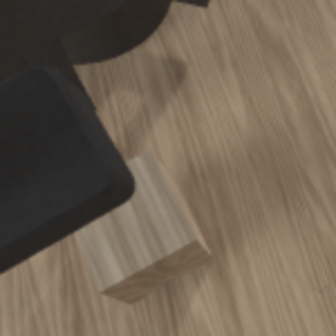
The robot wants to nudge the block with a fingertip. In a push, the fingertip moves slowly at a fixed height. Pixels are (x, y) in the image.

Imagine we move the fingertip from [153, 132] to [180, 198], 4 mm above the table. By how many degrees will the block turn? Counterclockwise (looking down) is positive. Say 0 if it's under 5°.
-24

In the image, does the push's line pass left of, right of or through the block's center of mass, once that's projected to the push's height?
Right of it

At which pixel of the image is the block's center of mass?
[140, 229]
